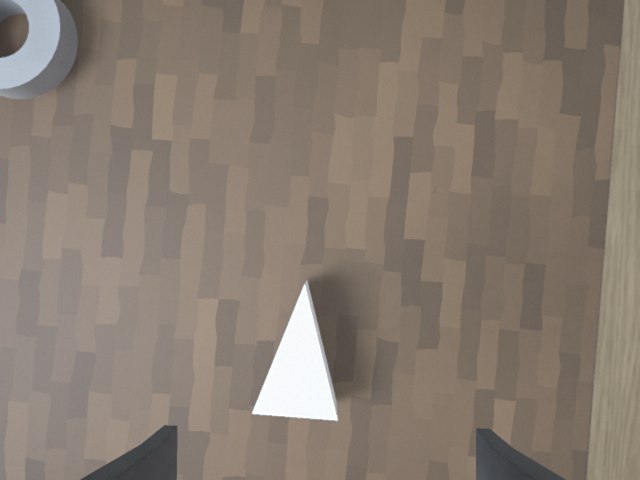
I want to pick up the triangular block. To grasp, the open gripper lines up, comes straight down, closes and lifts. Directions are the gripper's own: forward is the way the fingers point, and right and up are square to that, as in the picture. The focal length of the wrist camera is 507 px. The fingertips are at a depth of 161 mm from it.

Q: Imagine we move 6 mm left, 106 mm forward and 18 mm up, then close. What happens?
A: It's held firmly, and lifts cleanly.

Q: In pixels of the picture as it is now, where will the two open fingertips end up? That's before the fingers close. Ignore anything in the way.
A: (224, 335) and (404, 336)

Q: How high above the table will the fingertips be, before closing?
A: 16 mm
